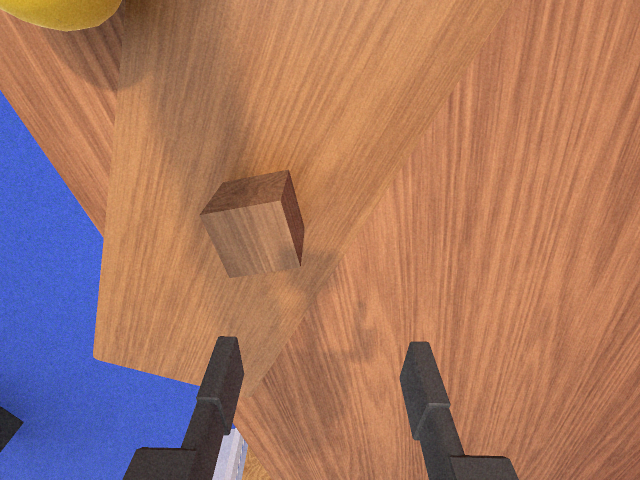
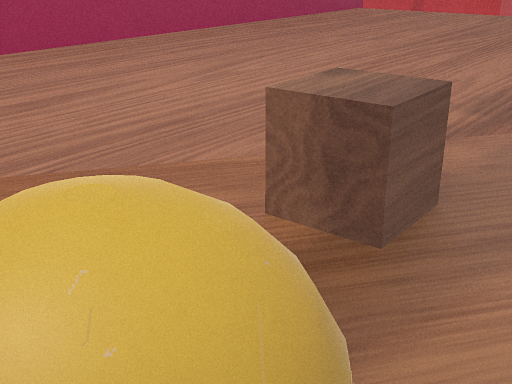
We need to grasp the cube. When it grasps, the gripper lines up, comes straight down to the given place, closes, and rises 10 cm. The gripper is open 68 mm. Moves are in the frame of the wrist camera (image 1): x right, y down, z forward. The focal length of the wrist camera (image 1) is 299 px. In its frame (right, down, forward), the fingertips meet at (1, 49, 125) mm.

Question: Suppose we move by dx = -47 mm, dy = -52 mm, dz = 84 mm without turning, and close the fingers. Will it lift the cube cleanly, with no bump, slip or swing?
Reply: Yes.

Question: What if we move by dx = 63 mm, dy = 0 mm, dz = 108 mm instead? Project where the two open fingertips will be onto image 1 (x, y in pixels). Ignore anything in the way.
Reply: (358, 302) and (445, 304)

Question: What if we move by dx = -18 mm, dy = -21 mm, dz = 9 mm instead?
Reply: (206, 300) and (357, 304)
